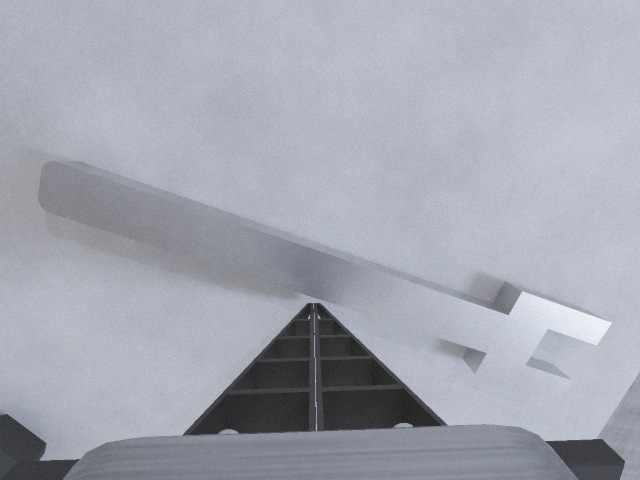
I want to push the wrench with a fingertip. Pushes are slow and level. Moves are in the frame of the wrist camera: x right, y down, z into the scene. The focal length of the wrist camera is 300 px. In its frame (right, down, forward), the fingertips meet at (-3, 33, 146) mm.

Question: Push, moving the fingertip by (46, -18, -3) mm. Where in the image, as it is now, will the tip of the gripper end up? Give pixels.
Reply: (411, 272)

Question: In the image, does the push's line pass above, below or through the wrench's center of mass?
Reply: Through it

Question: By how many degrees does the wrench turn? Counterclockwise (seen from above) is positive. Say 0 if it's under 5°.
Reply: 0
